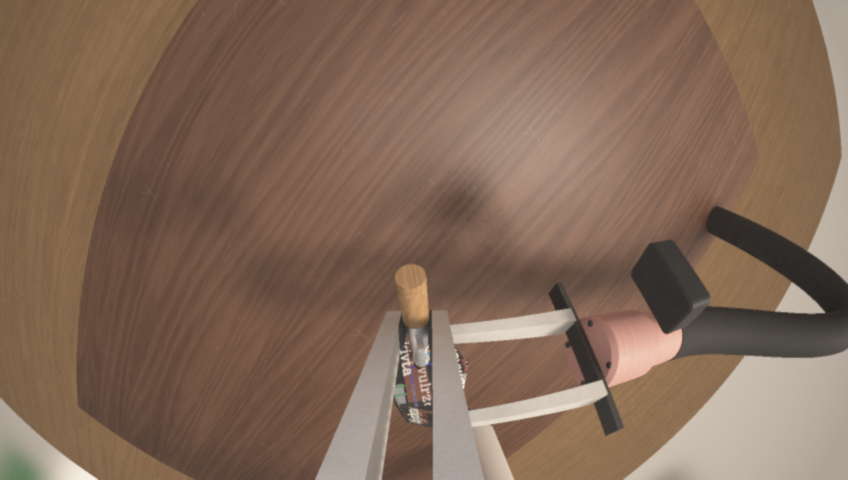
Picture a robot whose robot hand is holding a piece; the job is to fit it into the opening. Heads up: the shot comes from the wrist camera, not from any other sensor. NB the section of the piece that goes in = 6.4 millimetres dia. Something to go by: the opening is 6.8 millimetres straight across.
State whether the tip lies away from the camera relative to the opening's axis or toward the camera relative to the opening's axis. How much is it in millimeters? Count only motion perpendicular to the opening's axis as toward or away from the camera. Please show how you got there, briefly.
Tip at (421, 362), opening at (419, 362)
Gap along the axis ≈ 1.7 mm
Pushed straight in, it lands at (421, 363)
Its miss has a component of 0.9 px toward the camera
Scale that way ≈ 1.66 px/mm
Offset = 0.9 / 1.66 = 0.5 mm
So: Toward, 0.5 mm
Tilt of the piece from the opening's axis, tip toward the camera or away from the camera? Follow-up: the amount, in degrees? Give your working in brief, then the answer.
Tip at (421, 362)
50 mm back along its center line: (415, 317)
If it were straight, that would be at (417, 317)
The difference has a component of 0.3 px away from the camera
At about 2.07 px/mm, that's 0.3 / 2.07 = 0.1 mm
Its rear end leans asin(0.1 / 50) = 0° that way
So: 0°
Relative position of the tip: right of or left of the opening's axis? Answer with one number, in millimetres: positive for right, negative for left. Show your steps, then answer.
Tip at (421, 362), opening at (419, 362)
Gap along the axis ≈ 1.7 mm
Pushed straight in, it lands at (421, 363)
Its miss has a component of 2.1 px right
Scale that way ≈ 1.84 px/mm
Offset = 2.1 / 1.84 = 1.1 mm
So: +1.1
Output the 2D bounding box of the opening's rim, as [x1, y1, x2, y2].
[413, 357, 425, 368]
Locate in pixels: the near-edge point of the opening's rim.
(420, 368)
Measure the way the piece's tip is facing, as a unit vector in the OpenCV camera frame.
[0.04, 0.68, 0.73]
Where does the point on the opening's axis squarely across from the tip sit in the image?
(419, 361)
